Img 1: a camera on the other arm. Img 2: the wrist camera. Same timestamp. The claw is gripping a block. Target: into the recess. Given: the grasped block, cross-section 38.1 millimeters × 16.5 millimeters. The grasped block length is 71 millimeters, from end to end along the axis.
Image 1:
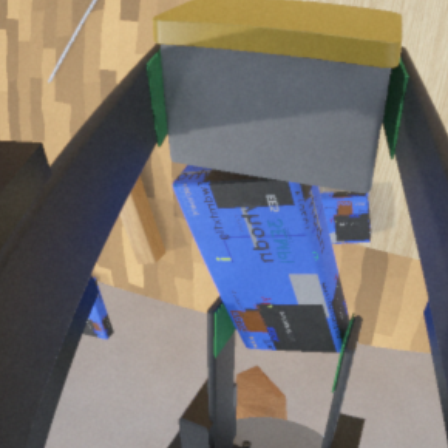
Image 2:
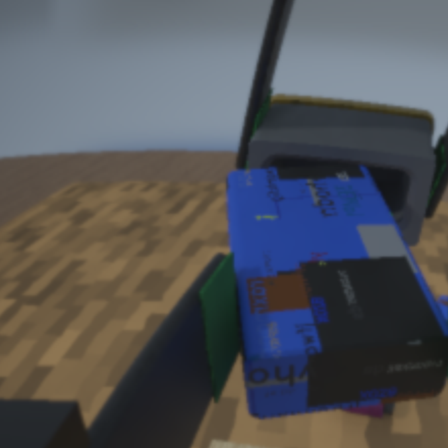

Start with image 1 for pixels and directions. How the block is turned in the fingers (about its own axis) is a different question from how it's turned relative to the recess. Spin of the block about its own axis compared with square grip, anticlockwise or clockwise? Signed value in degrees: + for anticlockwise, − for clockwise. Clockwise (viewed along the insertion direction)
-5

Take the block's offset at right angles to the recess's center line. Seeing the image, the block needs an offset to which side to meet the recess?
The right

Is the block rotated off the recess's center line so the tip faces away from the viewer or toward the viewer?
away

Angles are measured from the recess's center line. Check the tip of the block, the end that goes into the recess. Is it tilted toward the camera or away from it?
Away from it
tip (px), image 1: [239, 165]
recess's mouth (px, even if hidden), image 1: [279, 147]
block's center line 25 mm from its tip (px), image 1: [262, 237]
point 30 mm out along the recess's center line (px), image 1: [277, 233]
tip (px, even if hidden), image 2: [297, 193]
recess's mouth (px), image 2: [336, 194]
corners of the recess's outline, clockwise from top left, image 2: [267, 159], [412, 174], [402, 229], [266, 215]
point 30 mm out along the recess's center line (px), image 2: [326, 252]
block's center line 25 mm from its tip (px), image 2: [310, 241]
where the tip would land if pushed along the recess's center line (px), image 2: [300, 183]
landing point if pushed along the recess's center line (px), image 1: [238, 146]
